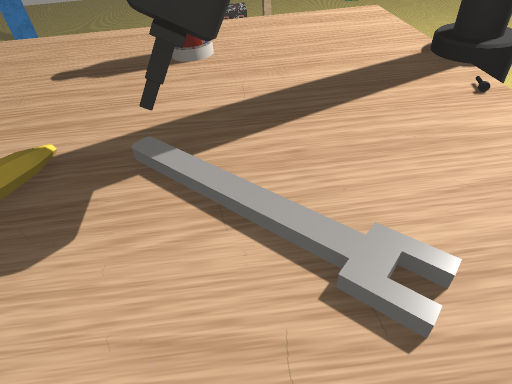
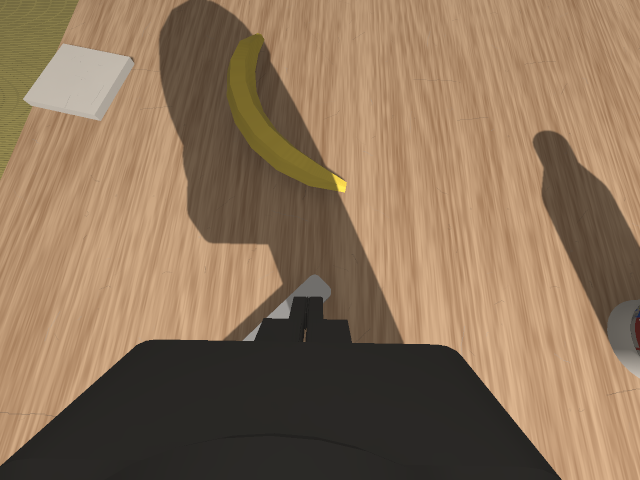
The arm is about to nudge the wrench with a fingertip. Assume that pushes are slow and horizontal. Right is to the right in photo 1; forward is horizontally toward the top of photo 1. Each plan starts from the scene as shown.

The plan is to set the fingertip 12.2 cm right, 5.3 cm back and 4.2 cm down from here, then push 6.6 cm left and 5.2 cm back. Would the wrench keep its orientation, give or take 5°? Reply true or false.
false

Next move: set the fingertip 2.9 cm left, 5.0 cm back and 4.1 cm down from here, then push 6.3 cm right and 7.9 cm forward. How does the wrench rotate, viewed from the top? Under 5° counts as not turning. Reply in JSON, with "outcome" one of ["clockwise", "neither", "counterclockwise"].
{"outcome": "clockwise"}

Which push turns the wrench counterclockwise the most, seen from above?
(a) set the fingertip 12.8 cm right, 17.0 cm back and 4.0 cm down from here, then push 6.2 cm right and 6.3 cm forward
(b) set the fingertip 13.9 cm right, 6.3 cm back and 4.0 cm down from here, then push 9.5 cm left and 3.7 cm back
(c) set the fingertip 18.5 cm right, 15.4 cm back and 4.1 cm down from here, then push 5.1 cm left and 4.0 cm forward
(a)

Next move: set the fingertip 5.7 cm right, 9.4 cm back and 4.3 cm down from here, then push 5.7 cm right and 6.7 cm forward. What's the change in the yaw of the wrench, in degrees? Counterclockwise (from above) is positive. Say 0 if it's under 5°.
-33

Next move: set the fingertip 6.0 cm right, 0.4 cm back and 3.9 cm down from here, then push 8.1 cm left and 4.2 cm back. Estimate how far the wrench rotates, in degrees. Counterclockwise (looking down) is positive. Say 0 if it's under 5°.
22

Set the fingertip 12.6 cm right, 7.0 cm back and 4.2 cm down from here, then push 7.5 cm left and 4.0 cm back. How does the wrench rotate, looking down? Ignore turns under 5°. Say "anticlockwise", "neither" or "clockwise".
clockwise

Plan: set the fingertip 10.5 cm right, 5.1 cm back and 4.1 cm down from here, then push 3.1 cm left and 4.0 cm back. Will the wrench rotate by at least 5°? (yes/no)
yes

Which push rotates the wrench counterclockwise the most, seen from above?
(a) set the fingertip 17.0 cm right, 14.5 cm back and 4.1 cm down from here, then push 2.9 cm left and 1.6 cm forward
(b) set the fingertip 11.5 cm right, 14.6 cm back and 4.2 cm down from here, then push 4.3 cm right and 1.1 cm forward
(b)
